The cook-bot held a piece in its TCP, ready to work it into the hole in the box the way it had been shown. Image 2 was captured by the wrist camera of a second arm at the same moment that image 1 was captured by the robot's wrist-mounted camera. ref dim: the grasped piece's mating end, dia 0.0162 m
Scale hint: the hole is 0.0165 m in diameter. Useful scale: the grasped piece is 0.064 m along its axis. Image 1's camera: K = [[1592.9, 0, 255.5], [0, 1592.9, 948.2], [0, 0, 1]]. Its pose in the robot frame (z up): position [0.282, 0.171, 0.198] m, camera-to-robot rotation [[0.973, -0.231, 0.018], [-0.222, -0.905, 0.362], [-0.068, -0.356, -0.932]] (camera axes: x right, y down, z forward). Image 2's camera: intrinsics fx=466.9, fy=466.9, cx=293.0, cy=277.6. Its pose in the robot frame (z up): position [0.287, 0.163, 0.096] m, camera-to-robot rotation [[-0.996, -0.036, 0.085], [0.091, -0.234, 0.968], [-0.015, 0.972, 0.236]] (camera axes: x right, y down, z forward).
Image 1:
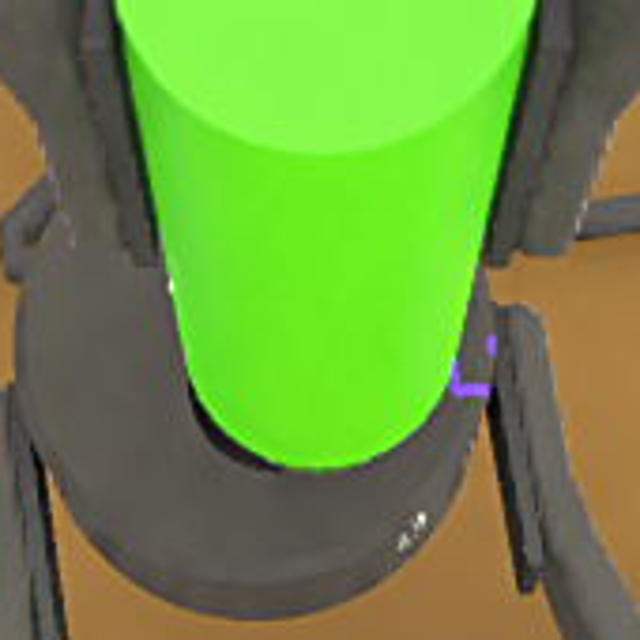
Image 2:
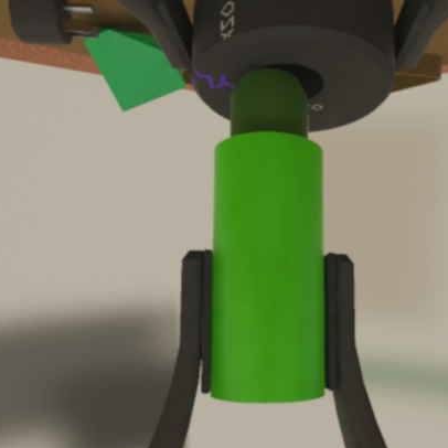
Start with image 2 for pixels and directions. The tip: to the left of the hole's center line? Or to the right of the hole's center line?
Left
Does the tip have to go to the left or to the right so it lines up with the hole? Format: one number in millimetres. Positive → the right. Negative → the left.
3.5
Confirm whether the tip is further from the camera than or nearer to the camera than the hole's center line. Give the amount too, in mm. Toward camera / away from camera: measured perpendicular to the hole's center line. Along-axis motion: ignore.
2.7 mm nearer
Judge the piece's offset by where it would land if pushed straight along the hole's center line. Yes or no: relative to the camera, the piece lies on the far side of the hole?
No
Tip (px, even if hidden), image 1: (318, 400)
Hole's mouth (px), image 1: (277, 383)
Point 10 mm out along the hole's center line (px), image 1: (275, 338)
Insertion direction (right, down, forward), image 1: [0.03, 0.03, 1.00]
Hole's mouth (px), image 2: (285, 84)
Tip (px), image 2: (269, 84)
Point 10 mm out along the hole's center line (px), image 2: (285, 129)
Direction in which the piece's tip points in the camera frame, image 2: [0.00, -1.00, 0.10]
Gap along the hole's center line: 1.5 mm
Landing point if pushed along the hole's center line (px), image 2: (269, 77)
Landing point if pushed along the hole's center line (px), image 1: (318, 406)
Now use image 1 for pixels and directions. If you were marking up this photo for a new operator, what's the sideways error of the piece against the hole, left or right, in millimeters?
Right, 3.8 mm
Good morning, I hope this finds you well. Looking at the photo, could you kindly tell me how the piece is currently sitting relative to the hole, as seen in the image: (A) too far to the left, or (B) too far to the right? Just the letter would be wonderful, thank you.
B
